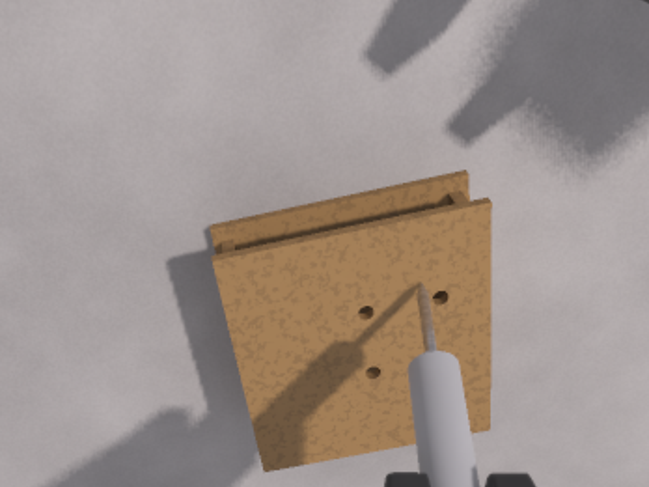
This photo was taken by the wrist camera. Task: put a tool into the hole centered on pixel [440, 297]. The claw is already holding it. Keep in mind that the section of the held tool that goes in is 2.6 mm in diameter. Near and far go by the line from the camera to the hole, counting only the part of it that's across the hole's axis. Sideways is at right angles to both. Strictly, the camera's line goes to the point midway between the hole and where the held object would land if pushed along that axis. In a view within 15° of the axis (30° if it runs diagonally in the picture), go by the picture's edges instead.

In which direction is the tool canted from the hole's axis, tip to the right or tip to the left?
right

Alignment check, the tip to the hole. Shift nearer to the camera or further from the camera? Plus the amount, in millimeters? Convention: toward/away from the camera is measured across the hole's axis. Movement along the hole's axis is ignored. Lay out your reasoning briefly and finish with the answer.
Tip at (421, 282), hole at (440, 297)
Gap along the axis ≈ 0.2 mm
Pushed straight in, it lands at (420, 282)
Its miss has a component of 23.2 px nearer to the camera
Scale that way ≈ 3.62 px/mm
Offset = 23.2 / 3.62 = 6.4 mm
Answer: further, 6.4 mm

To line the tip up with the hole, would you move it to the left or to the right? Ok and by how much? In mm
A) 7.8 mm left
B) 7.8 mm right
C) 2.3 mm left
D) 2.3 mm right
D

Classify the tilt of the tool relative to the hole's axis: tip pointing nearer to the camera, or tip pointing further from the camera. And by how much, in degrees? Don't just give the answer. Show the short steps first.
Tip at (421, 282)
50 mm back along its center line: (447, 464)
If it were straight, that would be at (489, 416)
The difference has a component of 33.4 px further from the camera
At about 3.97 px/mm, that's 33.4 / 3.97 = 8.4 mm
Its rear end leans asin(8.4 / 50) = 10° that way, so its tip points nearer to the camera
Answer: nearer, 10 degrees
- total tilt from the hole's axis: 16 degrees
